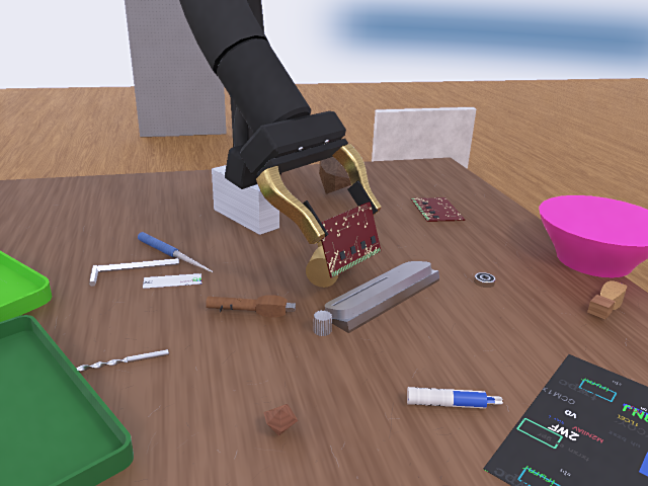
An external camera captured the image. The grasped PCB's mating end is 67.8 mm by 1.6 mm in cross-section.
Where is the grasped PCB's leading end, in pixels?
(357, 264)

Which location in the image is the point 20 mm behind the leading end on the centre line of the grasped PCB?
(351, 241)

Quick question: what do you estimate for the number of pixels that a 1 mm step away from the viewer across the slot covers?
0.4

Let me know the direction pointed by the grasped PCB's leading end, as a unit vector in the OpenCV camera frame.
[0.23, 0.95, 0.20]

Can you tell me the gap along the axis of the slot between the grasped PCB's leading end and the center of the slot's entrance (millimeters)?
23

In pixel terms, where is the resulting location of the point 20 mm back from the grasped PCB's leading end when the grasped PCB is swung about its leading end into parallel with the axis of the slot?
(353, 241)

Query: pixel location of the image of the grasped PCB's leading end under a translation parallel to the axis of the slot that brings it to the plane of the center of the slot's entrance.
(361, 290)

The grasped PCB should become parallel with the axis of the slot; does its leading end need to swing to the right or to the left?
Left

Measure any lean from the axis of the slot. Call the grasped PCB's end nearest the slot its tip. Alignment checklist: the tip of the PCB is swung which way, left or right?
right

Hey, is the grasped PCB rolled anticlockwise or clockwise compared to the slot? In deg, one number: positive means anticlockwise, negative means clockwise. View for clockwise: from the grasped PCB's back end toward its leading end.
+4.2

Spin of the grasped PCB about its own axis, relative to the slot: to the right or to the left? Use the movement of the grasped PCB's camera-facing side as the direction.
Right

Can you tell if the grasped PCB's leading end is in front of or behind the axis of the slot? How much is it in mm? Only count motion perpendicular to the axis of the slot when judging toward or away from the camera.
Unclear from this view: somewhere between 3 mm in front and 9 mm behind. I'd look again from closer, or from another side.
